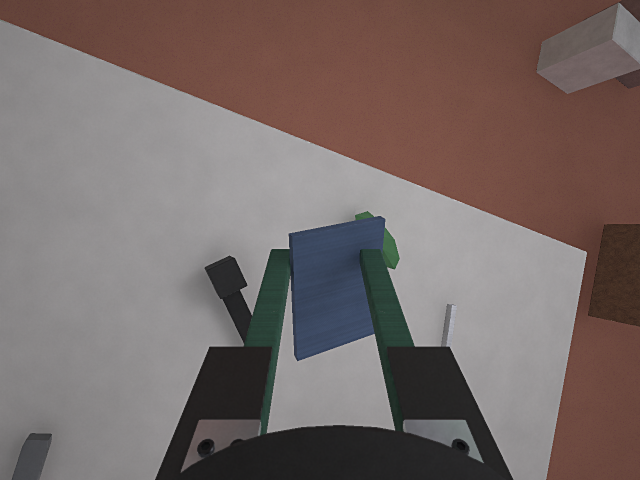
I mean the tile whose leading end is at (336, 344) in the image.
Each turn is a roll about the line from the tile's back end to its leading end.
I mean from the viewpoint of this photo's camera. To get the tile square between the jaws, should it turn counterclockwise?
No
